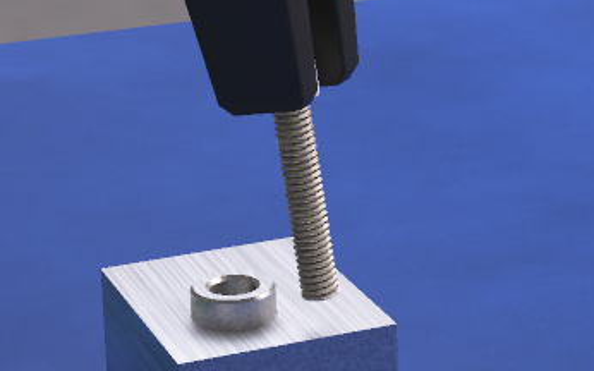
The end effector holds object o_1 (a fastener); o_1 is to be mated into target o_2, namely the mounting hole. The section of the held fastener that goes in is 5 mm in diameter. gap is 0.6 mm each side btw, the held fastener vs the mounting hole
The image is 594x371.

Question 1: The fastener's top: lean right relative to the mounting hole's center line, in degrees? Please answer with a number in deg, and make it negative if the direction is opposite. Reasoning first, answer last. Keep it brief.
Bottom at [320, 294]
20 mm back along its center line: [296, 145]
If it were straight, that would be at [315, 145]
The difference has a component of 18.5 px left
At about 7.98 px/mm, that's 18.5 / 7.98 = 2.3 mm
Its top leans asin(2.3 / 20) = 7° that way, so its bottom points right
So: -7
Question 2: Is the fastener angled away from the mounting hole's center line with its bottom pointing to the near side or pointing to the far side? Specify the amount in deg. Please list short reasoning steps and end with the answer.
If it were straight, the fastener would be seen about 68° from end-on
It's seen about 70° from end-on
Its top leans 70 - 68 = 2° to the far side, so its bottom points to the near side
So: Near side, 2°
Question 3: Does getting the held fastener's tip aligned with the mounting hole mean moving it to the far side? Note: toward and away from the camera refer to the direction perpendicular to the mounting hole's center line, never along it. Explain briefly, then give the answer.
Bottom at [320, 294], mounting hole at [232, 284]
Gap along the axis ≈ 0.4 mm
Pushed straight in, it lands at [320, 298]
Its miss has a component of 17.1 px to the near side
Scale that way ≈ 2.92 px/mm
Offset = 17.1 / 2.92 = 5.9 mm
So: Yes
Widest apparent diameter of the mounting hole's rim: 47 px
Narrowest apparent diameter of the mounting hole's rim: 17 px
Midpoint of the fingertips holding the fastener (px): [292, 96]
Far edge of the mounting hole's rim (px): [232, 276]
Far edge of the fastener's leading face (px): [319, 288]
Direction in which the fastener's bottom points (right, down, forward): [0.15, 0.97, 0.21]
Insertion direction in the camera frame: [0.03, 0.97, 0.25]
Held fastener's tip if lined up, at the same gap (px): [232, 281]
